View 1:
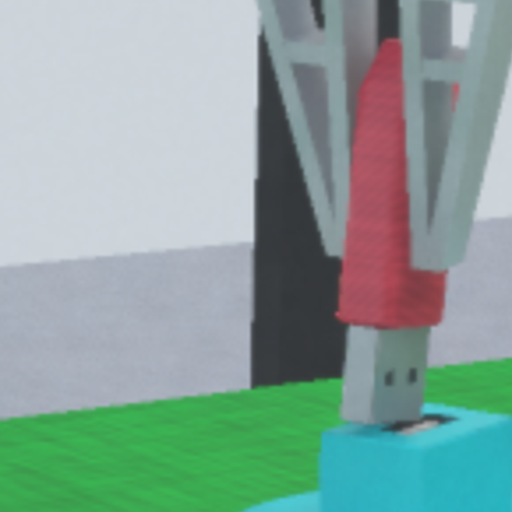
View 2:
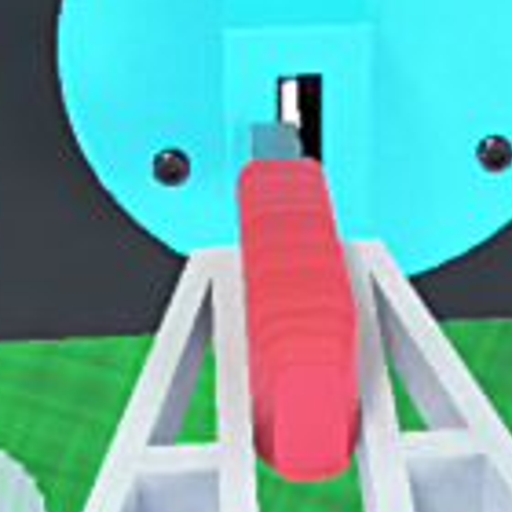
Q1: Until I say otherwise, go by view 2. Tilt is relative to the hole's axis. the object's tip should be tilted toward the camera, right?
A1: yes

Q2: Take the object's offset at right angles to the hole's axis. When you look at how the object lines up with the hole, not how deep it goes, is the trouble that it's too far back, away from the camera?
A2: Yes

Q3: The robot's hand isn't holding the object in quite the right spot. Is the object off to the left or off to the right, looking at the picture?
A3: It's off to the left.

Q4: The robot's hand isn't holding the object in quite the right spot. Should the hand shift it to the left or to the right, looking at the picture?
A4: It should shift it to the right.
